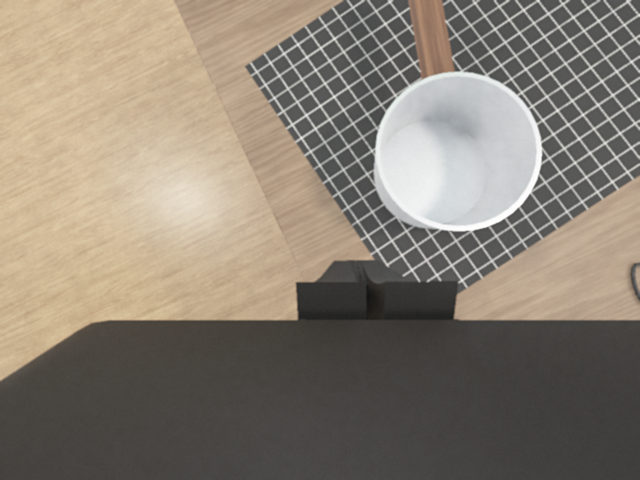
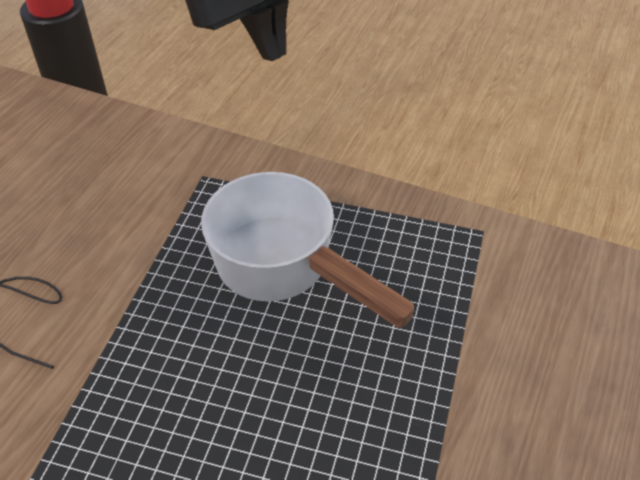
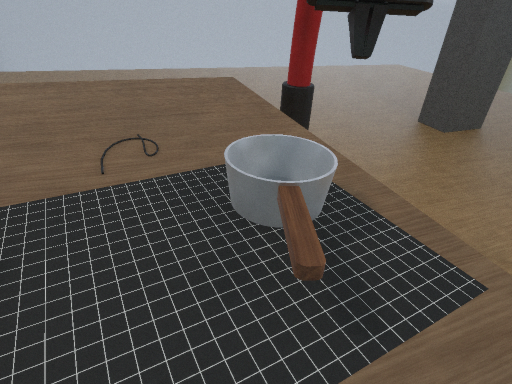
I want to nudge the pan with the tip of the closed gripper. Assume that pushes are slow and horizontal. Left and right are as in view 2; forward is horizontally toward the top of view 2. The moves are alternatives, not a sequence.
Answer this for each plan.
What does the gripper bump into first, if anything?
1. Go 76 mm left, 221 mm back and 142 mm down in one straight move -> The pan
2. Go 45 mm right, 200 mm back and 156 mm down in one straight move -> The pan
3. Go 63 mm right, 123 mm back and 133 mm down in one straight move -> The pan
